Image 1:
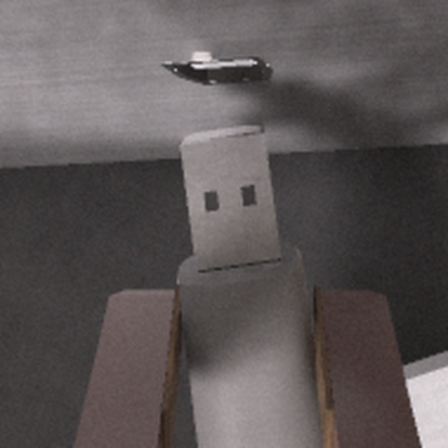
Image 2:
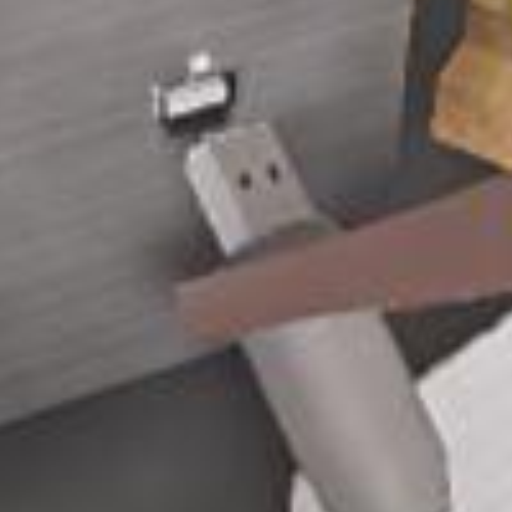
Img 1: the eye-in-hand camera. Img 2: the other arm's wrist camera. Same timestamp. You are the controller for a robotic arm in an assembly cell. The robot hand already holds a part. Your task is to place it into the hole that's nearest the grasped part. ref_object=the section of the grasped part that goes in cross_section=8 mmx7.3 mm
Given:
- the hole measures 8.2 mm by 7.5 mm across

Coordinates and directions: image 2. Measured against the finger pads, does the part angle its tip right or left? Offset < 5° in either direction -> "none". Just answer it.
left

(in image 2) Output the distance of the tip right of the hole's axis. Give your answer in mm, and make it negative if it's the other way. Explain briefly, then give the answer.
Tip at (221, 146), hole at (199, 105)
Gap along the axis ≈ 6.0 mm
Pushed straight in, it lands at (198, 105)
Its miss has a component of 0.4 px left
Scale that way ≈ 9.64 px/mm
Offset = 0.4 / 9.64 = 0.0 mm
Final answer: 0.0

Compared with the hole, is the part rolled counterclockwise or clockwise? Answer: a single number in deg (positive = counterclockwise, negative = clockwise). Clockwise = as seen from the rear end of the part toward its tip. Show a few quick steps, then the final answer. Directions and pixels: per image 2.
Across its tip, its midline runs from (189, 154) to (253, 138)
Matched to the hole, that would run from (186, 158) to (256, 133)
So it's rolled about 16° clockwise
Final answer: -16

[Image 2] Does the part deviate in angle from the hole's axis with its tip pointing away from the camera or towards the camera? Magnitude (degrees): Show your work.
If it were straight, the part would be seen about 53° from end-on
It's seen about 72° from end-on
Its rear end leans 72 - 53 = 19° away from the camera, so its tip points towards the camera
Final answer: 19° towards

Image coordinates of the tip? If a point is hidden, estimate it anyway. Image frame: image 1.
(222, 132)

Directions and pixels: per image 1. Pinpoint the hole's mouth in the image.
(223, 71)

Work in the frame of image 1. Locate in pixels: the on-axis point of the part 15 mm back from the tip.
(243, 291)

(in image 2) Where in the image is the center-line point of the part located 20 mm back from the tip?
(304, 317)

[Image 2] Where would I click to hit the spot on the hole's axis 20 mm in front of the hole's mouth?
(278, 244)

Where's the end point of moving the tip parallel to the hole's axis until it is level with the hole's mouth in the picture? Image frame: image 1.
(222, 71)

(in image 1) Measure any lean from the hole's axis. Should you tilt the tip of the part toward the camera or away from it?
away

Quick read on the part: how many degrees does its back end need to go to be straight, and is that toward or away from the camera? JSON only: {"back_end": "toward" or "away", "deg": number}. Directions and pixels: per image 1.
{"back_end": "toward", "deg": 17}
